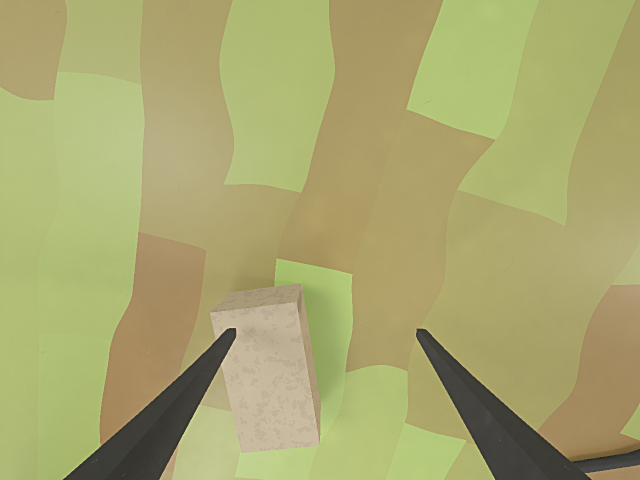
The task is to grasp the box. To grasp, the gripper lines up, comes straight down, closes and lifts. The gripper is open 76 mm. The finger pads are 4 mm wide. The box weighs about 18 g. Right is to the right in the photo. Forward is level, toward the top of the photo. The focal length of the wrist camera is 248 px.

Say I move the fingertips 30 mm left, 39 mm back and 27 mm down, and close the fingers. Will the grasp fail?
No.
